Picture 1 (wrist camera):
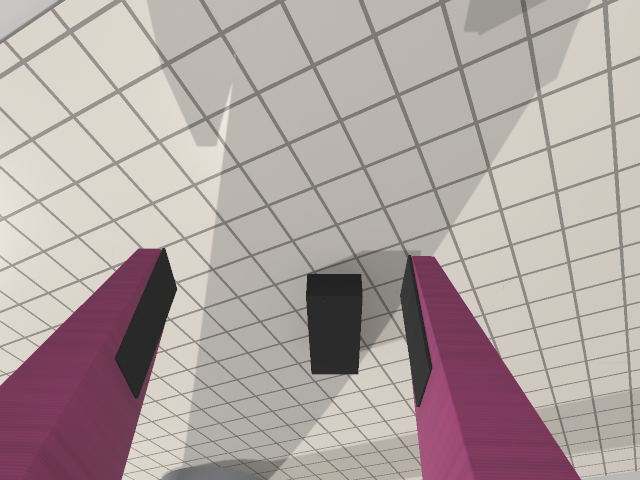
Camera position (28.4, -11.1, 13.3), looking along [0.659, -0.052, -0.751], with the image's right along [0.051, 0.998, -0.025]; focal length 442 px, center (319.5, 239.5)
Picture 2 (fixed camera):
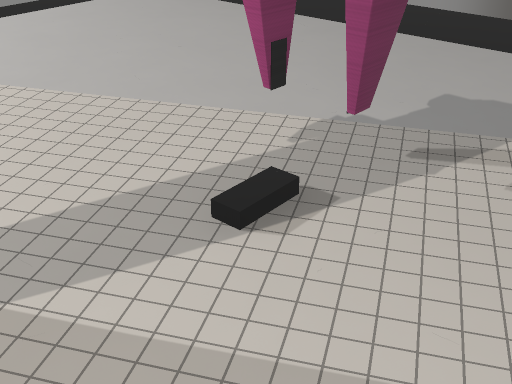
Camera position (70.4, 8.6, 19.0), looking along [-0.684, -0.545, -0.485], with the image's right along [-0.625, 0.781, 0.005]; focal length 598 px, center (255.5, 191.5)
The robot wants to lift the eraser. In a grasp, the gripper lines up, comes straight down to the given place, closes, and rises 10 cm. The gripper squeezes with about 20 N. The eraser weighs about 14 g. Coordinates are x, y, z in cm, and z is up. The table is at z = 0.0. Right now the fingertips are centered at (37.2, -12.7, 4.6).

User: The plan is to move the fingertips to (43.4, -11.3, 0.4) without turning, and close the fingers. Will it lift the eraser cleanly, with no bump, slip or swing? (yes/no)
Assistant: yes
